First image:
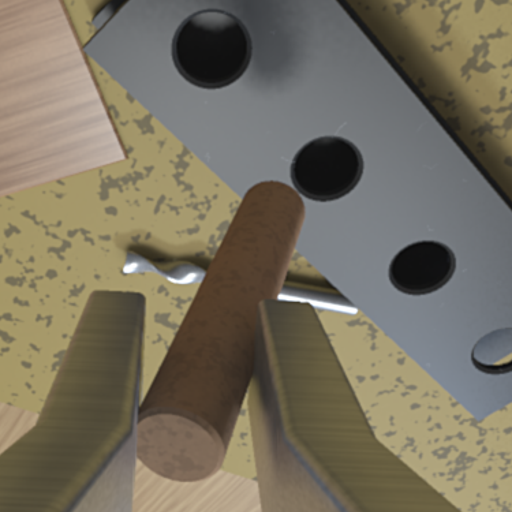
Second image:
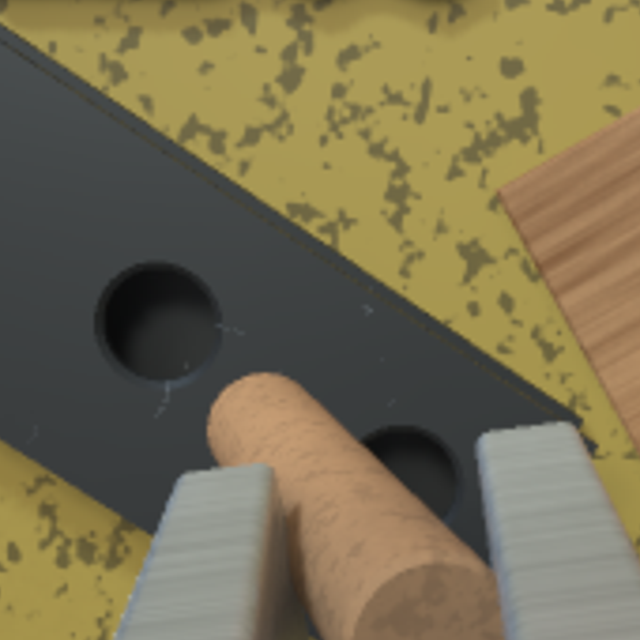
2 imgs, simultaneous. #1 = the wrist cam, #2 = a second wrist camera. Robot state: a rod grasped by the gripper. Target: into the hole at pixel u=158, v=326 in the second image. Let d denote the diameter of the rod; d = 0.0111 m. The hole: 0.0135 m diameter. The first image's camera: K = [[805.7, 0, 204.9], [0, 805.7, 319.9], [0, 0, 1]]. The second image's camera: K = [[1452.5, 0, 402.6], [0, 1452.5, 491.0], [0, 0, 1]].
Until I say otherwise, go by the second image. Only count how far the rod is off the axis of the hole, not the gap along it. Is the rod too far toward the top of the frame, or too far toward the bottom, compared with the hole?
Too far toward the bottom
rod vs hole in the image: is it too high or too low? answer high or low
low
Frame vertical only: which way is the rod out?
Toward the bottom
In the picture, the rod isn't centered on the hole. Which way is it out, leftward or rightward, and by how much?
Rightward, 15 mm
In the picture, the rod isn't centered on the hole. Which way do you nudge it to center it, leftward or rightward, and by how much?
Leftward, 15 mm
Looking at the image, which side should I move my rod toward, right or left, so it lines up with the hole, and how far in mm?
Left, 15 mm
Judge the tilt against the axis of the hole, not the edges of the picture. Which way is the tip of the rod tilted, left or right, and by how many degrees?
Left, 15 degrees
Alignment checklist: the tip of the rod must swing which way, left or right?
right
